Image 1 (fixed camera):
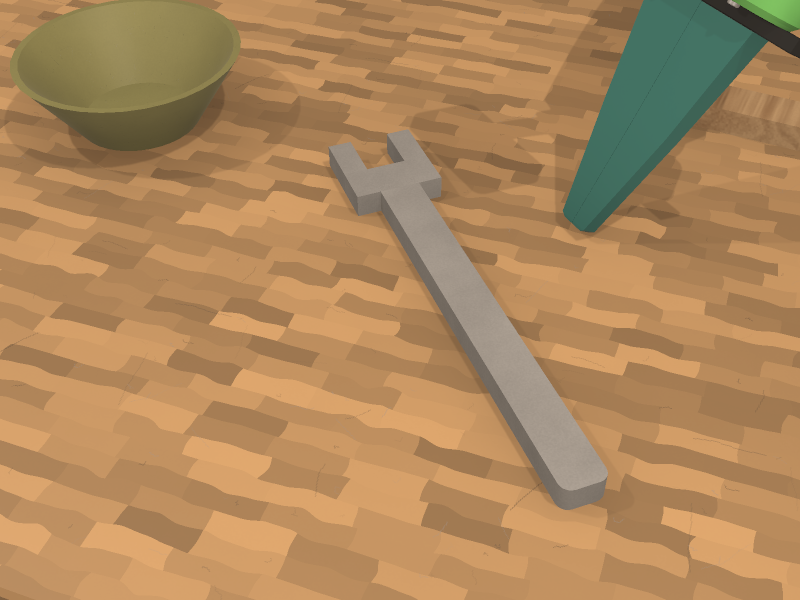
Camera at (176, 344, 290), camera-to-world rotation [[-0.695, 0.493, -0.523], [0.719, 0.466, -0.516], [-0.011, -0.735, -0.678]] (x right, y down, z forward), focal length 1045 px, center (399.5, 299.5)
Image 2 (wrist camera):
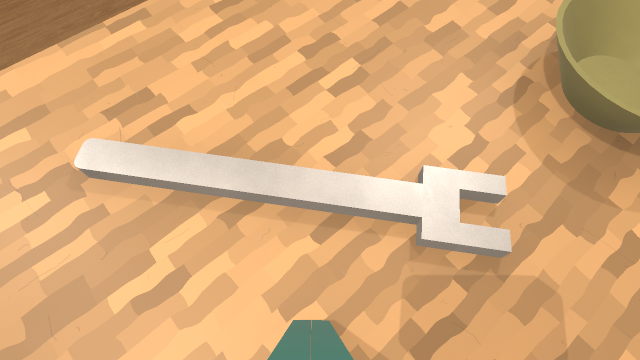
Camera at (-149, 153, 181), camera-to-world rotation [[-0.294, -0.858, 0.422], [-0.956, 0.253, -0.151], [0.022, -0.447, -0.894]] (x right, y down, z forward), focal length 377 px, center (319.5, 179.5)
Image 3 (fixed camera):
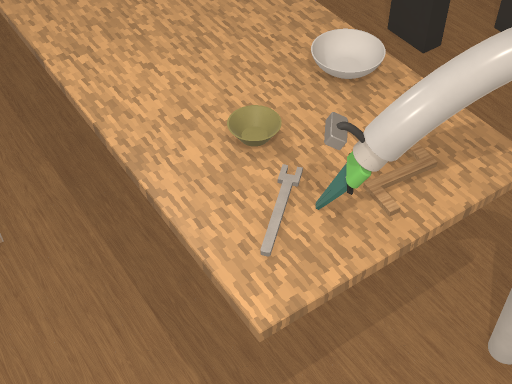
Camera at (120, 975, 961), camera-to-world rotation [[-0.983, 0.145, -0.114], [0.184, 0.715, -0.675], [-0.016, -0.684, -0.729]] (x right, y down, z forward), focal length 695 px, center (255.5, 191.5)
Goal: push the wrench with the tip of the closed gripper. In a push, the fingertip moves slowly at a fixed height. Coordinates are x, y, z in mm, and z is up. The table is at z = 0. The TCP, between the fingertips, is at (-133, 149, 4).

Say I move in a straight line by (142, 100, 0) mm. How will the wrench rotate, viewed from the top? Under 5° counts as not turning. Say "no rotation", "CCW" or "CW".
CW

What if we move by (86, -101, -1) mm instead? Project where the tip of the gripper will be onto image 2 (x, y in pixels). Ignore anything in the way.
(436, 119)

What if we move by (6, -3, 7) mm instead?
(315, 308)

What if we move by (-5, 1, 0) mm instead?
(312, 338)

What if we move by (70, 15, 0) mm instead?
(244, 195)
